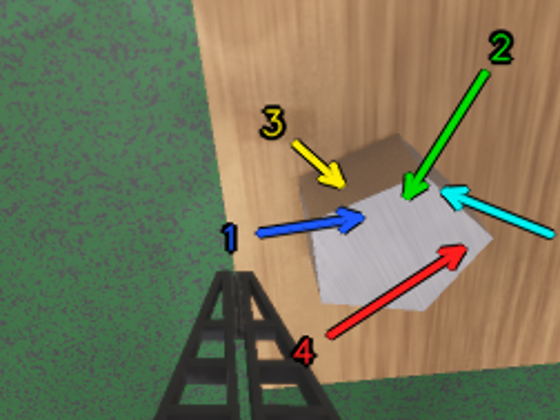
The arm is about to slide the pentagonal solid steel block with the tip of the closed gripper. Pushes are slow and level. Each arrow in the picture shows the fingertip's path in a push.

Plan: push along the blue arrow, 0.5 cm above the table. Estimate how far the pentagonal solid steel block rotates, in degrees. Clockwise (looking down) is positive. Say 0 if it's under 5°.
0
